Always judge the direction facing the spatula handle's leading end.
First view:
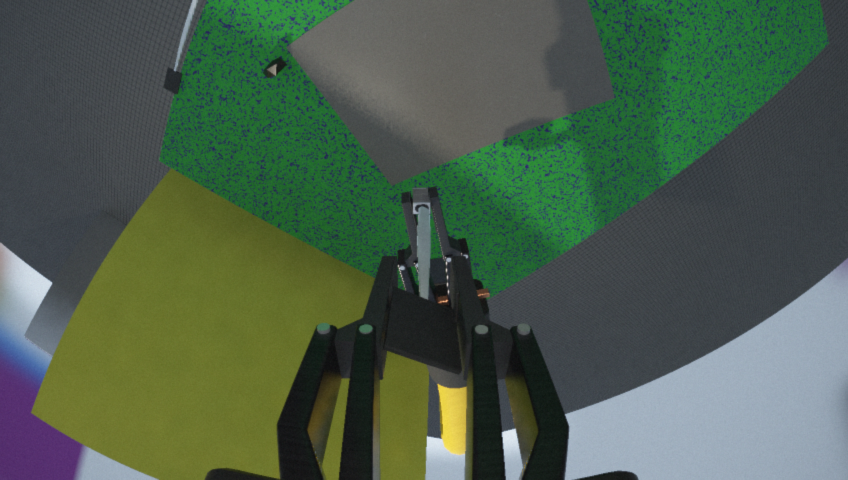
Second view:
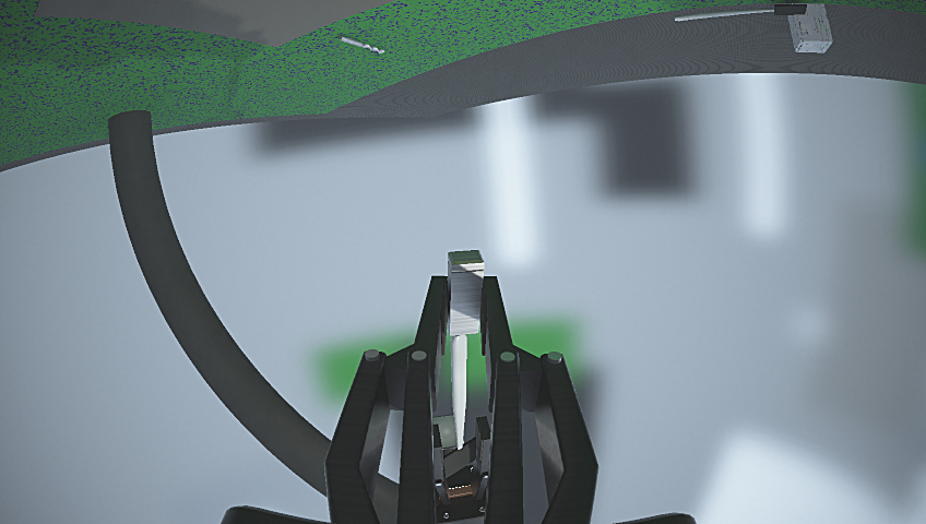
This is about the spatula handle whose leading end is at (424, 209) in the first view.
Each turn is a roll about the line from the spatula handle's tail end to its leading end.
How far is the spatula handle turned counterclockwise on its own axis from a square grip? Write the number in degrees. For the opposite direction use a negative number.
25
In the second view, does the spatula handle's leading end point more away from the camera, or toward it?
toward
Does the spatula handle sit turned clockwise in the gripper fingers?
no
